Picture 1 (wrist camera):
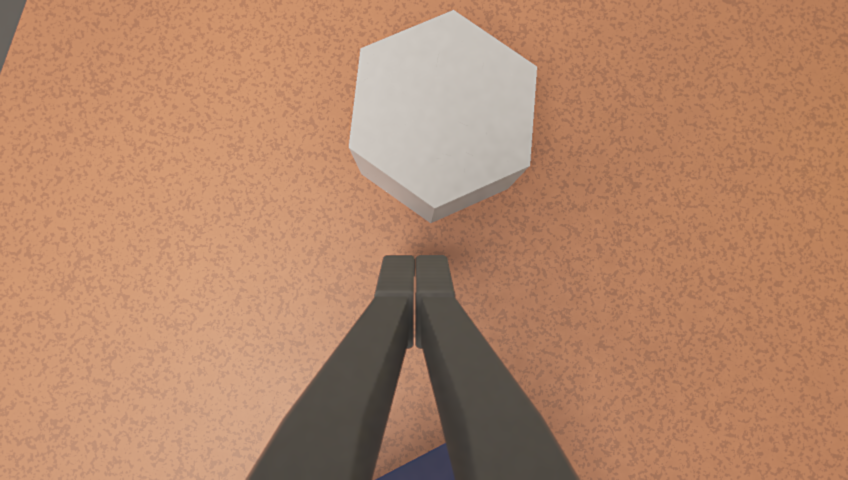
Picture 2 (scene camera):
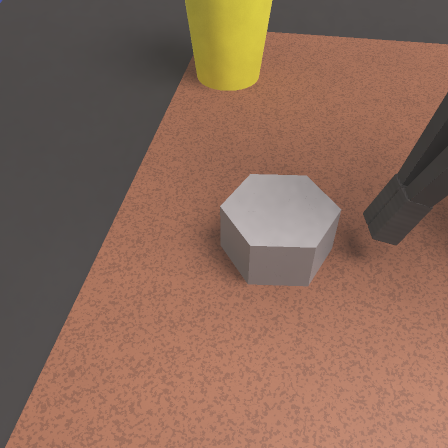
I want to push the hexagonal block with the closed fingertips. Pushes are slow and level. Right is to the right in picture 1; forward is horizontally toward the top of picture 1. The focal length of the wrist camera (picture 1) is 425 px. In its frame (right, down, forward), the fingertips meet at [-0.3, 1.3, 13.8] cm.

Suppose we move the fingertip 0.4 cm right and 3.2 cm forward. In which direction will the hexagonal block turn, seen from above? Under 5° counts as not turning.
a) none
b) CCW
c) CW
a

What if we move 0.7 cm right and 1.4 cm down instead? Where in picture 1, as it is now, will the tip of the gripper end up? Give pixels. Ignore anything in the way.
[435, 279]

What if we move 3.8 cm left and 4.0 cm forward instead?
[301, 157]

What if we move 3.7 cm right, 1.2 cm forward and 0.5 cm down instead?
[522, 244]

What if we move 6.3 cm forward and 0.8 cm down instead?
[415, 103]
